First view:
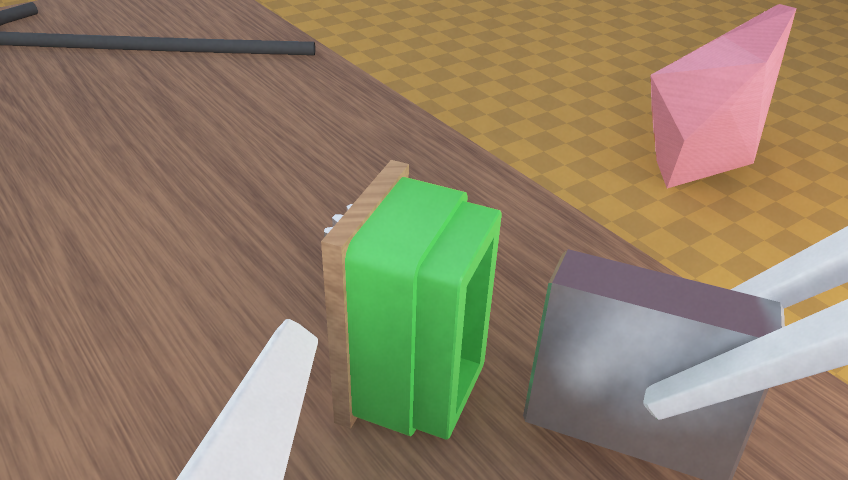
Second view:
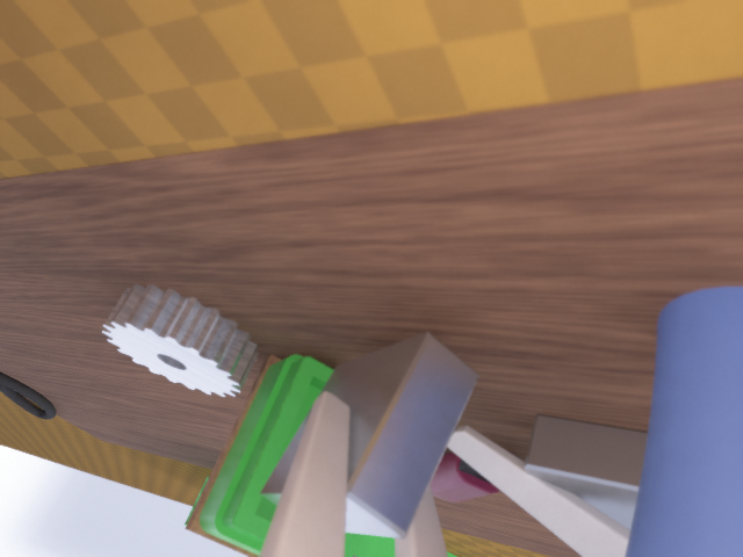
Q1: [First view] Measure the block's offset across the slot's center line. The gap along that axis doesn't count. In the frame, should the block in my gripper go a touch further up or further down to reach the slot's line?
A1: down
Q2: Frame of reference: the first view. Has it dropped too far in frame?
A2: No
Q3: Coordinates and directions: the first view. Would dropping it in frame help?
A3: Yes
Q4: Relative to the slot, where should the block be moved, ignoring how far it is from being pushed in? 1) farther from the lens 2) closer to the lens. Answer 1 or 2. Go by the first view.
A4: 2
